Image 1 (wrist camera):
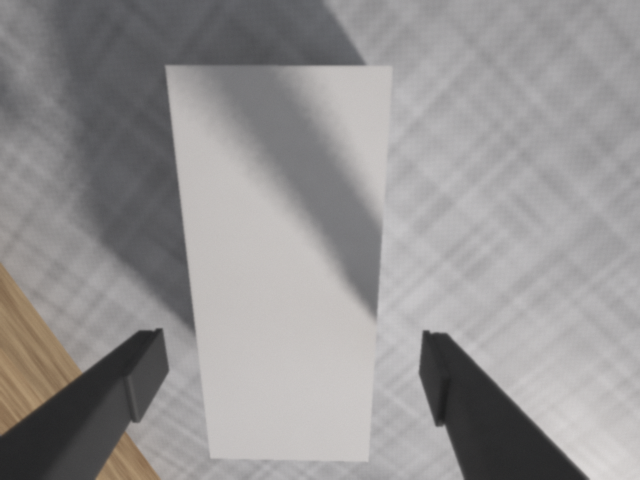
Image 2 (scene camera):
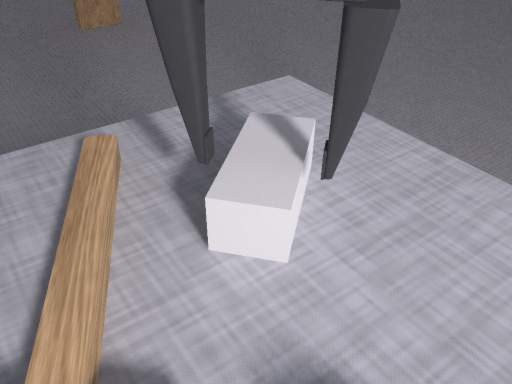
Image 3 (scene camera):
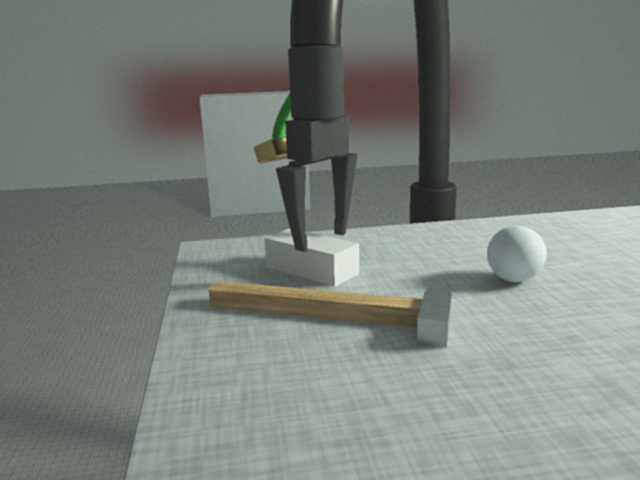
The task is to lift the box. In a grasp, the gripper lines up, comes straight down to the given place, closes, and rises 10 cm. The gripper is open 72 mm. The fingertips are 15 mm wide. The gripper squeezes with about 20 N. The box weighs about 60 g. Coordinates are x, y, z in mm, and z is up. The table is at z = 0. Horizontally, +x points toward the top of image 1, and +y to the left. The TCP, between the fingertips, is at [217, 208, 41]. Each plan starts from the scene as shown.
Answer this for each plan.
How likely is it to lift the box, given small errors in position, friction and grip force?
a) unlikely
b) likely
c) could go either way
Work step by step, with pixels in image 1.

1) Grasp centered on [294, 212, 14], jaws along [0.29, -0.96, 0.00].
Open fingertips: [165, 101] and [406, 20]
Their height above the table: 14 mm
Way in: clear.
The fingers overlap it by 27 mm from their tips.
They meet a corner or a slope.
That's too steep for friction to hold.
Answer: a

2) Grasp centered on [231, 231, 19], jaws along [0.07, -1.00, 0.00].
Open fingertips: [118, 279] and [337, 267]
Their height above the table: 19 mm
Way in: a finger hits the box at [339, 276].
Answer: a
